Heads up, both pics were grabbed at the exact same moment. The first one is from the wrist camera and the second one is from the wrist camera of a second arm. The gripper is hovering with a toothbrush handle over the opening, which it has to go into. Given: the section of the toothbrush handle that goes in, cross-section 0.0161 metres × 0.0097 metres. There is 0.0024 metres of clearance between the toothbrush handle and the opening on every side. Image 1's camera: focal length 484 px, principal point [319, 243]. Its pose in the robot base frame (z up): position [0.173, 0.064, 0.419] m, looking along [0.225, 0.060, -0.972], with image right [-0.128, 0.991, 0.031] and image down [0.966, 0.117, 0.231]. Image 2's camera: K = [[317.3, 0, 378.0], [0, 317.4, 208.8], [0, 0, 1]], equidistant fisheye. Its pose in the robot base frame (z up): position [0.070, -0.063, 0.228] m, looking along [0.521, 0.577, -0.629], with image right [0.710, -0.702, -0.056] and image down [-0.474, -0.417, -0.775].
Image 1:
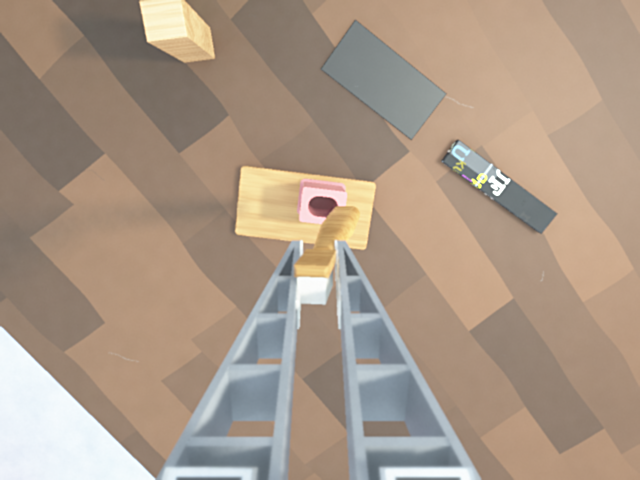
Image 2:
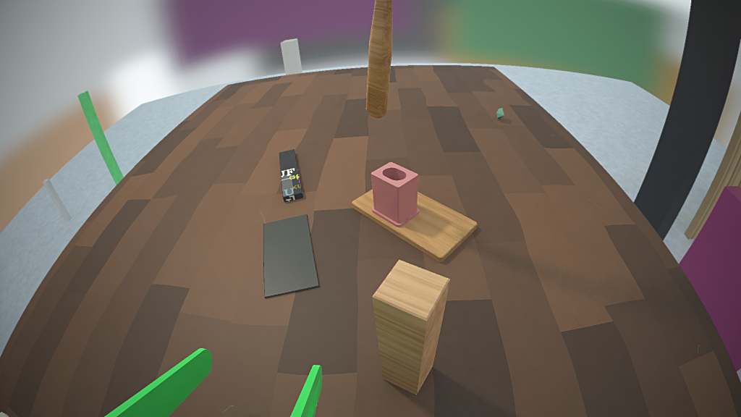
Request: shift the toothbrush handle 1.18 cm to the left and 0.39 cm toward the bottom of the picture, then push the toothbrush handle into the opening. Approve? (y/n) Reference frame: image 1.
No. Tilt the toothbrush handle's rear end 10° to the right, pivoting on its leading end. Roll it 8° clockwise, as seen from its rear end. Then make that move, and push it straight in.
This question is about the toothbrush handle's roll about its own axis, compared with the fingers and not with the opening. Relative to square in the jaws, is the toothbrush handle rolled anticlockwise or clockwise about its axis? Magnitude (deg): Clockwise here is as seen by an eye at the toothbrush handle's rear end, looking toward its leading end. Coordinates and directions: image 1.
0°
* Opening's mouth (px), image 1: [323, 206]
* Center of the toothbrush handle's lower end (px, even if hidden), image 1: [346, 213]
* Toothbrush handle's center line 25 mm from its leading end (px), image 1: [342, 219]
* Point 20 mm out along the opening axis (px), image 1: [324, 211]
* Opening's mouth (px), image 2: [394, 173]
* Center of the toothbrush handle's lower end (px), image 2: [375, 115]
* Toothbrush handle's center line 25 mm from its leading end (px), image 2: [378, 84]
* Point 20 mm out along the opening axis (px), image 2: [393, 151]
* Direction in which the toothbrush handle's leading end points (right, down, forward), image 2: [-0.06, 0.69, 0.72]
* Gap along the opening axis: 4.84 cm
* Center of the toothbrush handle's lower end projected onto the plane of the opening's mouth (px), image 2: [379, 171]
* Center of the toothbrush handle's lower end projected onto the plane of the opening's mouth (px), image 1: [340, 201]
